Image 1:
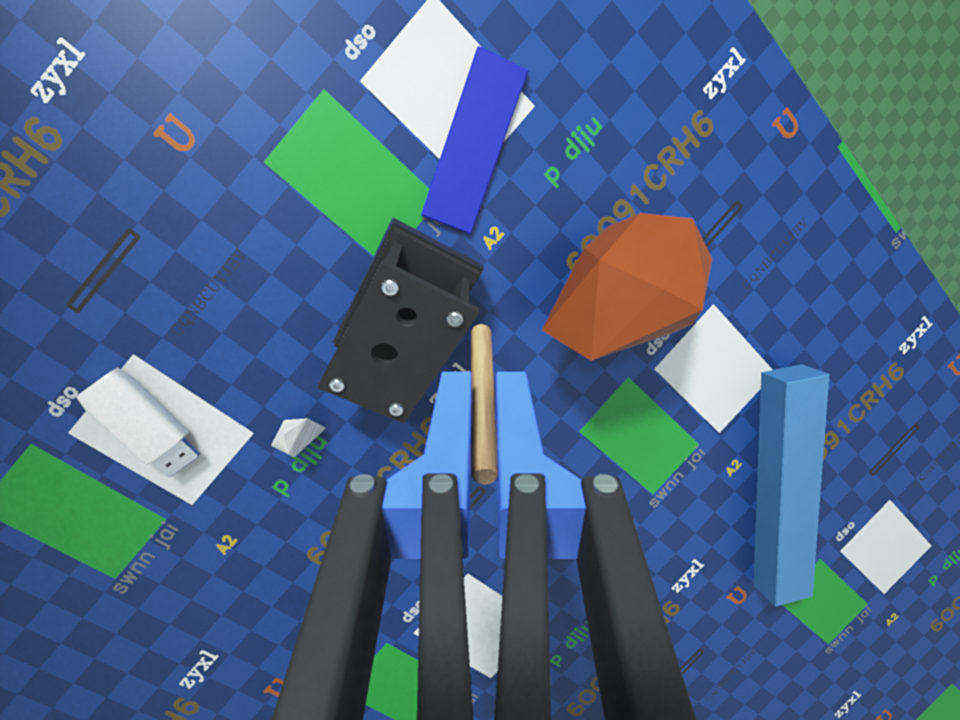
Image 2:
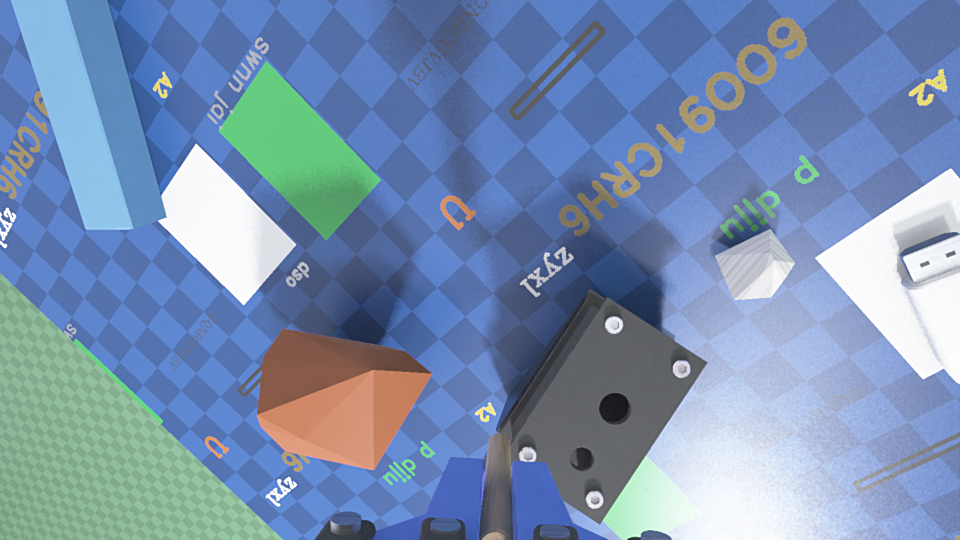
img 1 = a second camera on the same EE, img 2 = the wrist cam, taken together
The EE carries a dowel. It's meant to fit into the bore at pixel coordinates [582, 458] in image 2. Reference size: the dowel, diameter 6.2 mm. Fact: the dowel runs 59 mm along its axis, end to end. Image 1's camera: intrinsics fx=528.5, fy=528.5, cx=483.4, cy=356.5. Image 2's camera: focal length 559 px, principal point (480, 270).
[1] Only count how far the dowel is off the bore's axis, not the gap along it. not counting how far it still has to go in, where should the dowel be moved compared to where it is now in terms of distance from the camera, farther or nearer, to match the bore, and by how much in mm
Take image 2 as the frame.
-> farther, 10.4 mm
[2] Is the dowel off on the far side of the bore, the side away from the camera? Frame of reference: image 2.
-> No
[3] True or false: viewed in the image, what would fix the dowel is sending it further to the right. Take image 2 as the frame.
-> True
